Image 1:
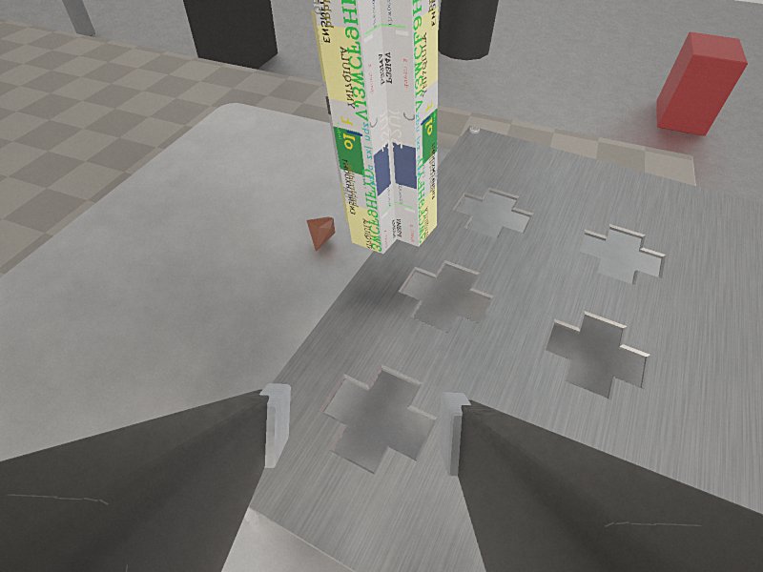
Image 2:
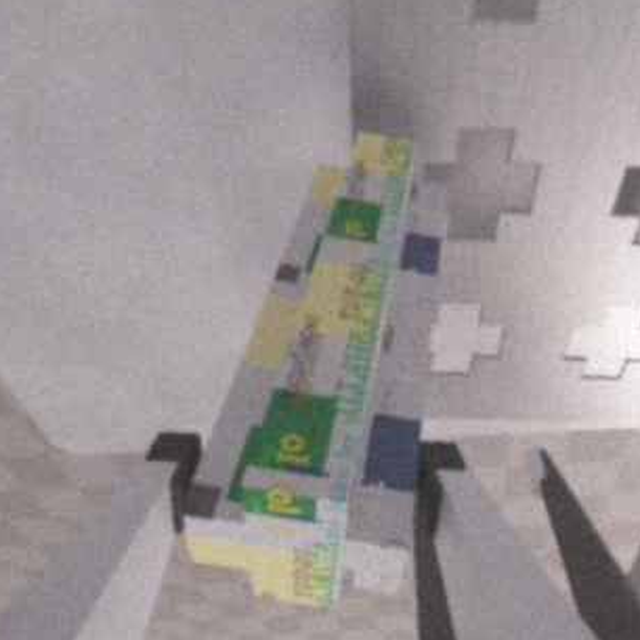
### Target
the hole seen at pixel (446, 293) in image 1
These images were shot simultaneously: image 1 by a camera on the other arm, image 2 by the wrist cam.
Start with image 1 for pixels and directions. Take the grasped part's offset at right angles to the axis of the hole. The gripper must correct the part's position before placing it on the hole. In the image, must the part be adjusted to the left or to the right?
To the right
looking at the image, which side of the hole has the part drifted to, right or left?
left
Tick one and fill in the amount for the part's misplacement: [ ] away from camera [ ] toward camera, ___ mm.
Away from camera, 19.4 mm
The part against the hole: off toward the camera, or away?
away
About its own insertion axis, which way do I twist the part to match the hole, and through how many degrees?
Counterclockwise, through 5 degrees.
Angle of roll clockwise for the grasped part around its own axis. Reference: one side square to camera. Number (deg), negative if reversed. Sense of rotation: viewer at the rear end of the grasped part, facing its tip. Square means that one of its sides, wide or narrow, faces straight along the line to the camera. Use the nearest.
+35
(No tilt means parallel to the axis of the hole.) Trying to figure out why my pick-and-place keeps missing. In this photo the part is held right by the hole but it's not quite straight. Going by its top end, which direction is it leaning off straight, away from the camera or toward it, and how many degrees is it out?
Away from the camera, 2°
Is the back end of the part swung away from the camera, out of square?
Yes
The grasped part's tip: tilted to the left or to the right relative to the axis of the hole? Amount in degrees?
Right, 6°
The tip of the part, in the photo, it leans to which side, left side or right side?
right
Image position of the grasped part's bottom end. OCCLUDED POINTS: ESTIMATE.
[390, 223]
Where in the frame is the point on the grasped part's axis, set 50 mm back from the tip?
[382, 125]
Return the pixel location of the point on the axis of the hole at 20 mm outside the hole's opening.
[451, 265]
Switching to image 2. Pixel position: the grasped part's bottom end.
[380, 200]
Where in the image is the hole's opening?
[478, 189]
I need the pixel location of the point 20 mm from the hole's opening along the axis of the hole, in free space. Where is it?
[483, 218]
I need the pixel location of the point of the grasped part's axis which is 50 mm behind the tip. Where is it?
[357, 292]
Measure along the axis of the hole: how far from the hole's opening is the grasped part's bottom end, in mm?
24.5 mm
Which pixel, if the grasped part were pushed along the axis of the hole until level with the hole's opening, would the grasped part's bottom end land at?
[381, 164]
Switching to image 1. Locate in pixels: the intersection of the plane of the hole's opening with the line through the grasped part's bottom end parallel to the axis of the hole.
[389, 259]
